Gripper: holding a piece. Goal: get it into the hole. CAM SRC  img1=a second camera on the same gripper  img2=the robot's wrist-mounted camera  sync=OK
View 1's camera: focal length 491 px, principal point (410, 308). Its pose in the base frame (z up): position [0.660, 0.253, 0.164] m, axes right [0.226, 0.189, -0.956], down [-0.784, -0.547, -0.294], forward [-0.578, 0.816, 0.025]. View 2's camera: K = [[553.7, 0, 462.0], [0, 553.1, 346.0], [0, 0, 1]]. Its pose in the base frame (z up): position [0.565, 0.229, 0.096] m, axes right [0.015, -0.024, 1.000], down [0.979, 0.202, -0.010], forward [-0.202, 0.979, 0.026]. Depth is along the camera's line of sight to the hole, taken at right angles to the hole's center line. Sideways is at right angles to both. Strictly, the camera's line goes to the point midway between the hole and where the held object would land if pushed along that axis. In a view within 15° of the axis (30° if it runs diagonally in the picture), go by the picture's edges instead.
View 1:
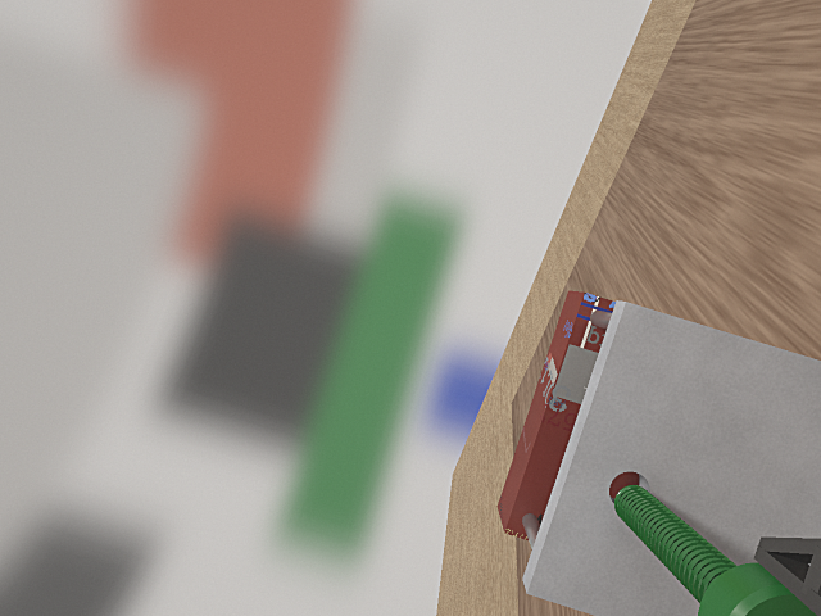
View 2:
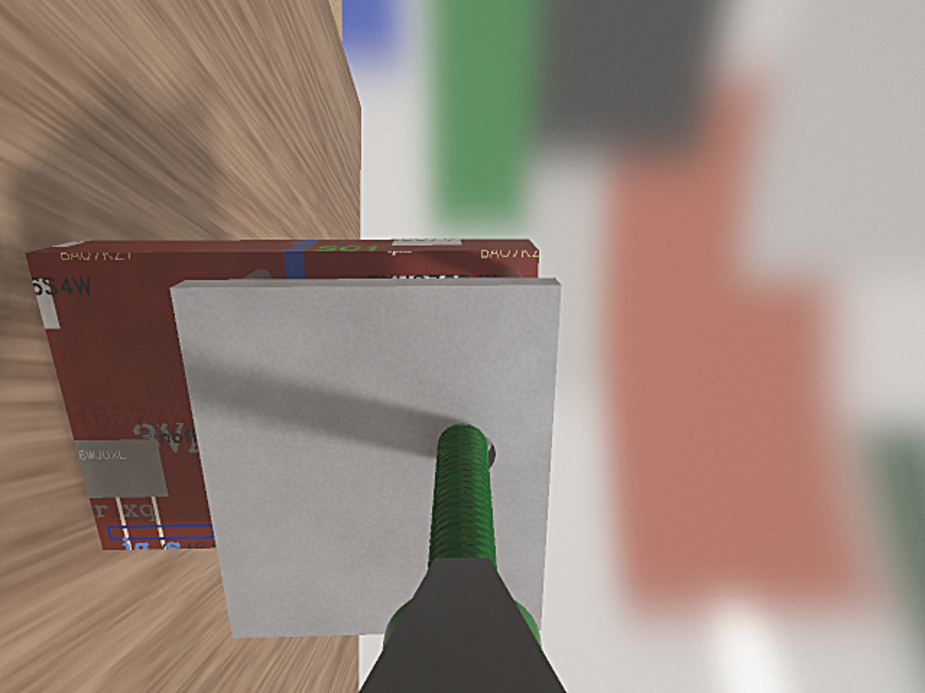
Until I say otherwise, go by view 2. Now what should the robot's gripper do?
Tilt the piece's rear end 3 deg toward the viewer, pivoting on its leading end. Shift the piece 1 mm to the right and 3 mm away from the viewer. Then push it straight in.
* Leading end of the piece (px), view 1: (632, 503)
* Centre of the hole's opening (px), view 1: (629, 491)
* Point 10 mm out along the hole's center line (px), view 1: (646, 509)
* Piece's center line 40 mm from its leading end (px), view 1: (735, 600)
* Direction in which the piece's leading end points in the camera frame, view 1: [0.00, -0.03, 1.00]
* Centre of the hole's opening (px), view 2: (469, 454)
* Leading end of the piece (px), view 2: (462, 444)
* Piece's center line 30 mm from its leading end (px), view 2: (462, 555)
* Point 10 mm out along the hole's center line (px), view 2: (472, 483)
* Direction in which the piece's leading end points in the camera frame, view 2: [0.00, -0.38, 0.93]
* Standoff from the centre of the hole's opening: 0 mm
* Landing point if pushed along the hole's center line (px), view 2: (462, 443)
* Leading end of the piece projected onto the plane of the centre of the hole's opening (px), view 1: (631, 502)
